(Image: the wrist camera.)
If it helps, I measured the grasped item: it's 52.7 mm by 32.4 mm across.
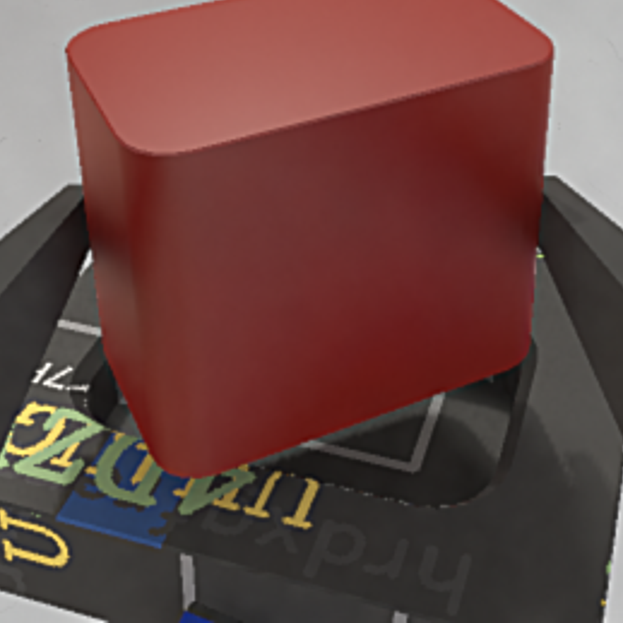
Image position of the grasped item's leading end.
(315, 340)

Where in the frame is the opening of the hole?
(308, 363)

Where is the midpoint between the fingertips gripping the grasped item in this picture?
(313, 201)

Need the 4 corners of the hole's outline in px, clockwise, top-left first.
(176, 252), (533, 322), (483, 509), (60, 407)

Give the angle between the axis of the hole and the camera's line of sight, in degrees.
50

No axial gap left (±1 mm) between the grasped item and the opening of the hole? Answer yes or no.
No

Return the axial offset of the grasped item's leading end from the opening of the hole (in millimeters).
8.2

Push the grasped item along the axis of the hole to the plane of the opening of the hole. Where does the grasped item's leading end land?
(315, 388)

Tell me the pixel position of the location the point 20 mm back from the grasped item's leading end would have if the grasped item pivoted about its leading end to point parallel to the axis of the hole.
(315, 216)

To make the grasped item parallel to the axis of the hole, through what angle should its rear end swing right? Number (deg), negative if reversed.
+1

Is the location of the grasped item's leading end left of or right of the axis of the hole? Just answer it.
Right

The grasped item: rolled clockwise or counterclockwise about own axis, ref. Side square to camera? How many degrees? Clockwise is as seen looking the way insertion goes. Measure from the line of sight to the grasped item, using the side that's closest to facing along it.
24 deg counterclockwise

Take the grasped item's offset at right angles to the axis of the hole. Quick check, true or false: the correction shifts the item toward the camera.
False

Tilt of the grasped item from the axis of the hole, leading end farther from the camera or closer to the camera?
Farther

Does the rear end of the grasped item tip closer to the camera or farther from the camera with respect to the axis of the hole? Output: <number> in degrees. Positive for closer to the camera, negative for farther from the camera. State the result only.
+2

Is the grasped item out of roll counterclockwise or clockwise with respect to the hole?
Counterclockwise

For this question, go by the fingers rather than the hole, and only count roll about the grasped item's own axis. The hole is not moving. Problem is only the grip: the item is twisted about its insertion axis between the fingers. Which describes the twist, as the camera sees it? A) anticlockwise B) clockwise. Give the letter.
A
